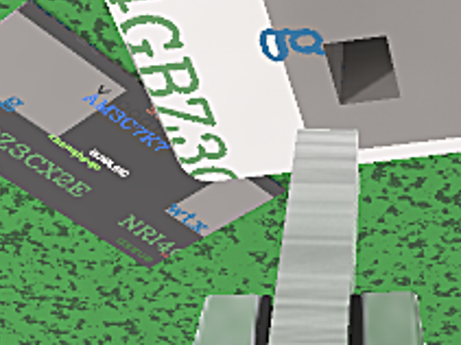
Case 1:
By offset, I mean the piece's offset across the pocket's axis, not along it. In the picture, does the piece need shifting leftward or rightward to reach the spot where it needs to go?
It needs shifting rightward.

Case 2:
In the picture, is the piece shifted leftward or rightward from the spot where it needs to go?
It's shifted leftward.

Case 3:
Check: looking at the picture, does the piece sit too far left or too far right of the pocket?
Too far left

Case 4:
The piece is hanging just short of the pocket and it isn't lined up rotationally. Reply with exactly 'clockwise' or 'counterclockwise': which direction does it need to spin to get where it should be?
counterclockwise
